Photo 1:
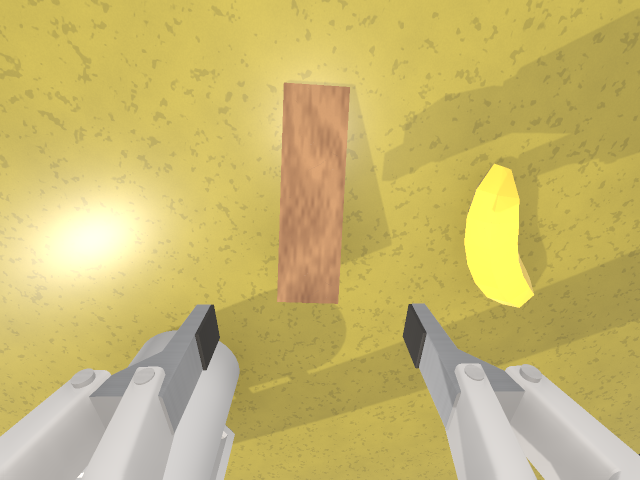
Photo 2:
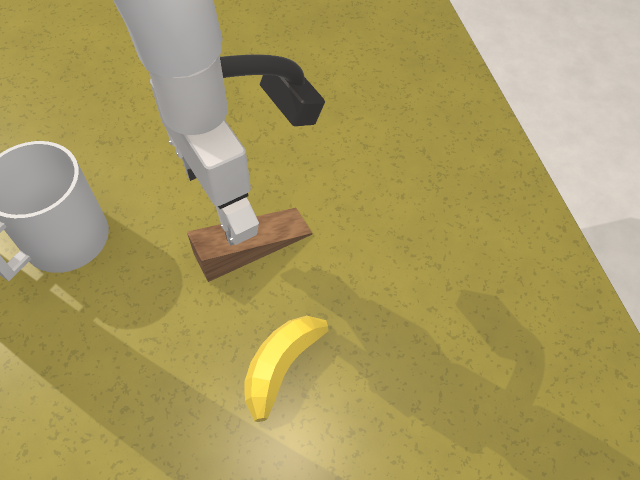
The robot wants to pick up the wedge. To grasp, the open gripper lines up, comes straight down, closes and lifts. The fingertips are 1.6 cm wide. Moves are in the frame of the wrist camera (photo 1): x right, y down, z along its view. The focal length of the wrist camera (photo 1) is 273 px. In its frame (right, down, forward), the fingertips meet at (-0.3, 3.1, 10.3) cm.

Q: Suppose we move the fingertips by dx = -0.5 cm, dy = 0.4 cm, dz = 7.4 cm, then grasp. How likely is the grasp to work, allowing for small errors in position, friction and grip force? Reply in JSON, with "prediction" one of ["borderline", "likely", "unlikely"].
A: {"prediction": "unlikely"}

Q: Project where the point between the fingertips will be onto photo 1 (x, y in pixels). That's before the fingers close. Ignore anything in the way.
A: (308, 293)

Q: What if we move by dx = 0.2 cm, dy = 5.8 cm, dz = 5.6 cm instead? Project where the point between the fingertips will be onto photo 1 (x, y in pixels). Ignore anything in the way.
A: (318, 392)

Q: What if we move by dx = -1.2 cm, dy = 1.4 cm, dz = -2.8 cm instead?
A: (265, 400)

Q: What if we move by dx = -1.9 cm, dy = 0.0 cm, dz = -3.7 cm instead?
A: (229, 366)

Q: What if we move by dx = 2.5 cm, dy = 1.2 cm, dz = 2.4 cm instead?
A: (367, 330)

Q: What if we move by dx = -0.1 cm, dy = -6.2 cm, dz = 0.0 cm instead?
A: (309, 158)

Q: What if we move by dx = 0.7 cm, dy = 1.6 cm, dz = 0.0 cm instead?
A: (331, 364)

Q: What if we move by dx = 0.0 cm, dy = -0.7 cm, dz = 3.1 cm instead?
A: (313, 288)

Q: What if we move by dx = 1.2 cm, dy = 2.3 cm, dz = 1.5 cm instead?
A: (340, 363)
